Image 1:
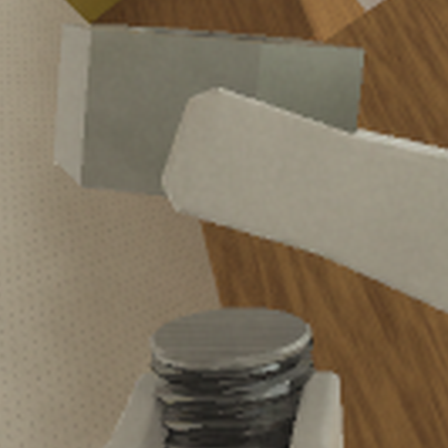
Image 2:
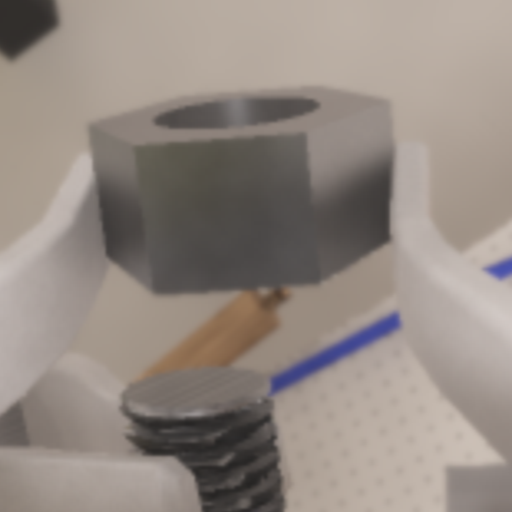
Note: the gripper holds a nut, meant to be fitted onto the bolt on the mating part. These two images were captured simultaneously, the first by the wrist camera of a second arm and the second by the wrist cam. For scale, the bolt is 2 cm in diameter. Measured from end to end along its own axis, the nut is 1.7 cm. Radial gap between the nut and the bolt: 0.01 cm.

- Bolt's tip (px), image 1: [229, 331]
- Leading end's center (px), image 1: [197, 176]
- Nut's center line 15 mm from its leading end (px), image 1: [207, 51]
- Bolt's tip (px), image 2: [194, 385]
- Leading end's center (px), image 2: [251, 248]
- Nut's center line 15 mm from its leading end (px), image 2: [238, 128]
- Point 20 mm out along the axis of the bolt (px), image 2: [178, 228]
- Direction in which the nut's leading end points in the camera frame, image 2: [0.06, 0.98, 0.16]
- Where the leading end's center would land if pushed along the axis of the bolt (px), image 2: [264, 382]
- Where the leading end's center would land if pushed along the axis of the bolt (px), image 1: [206, 311]
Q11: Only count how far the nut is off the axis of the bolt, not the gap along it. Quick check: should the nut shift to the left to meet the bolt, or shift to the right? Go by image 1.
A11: It should shift to the right.
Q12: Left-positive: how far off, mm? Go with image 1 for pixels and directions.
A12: 3 mm
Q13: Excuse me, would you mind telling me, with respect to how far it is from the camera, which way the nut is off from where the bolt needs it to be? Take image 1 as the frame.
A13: Too far from the camera
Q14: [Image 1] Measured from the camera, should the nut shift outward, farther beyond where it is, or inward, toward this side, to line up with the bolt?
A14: Inward
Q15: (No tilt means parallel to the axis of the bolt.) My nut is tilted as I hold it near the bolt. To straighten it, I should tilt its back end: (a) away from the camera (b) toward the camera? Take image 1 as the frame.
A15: b
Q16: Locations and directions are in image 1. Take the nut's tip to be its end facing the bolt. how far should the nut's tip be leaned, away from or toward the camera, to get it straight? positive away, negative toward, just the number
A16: +2.0°
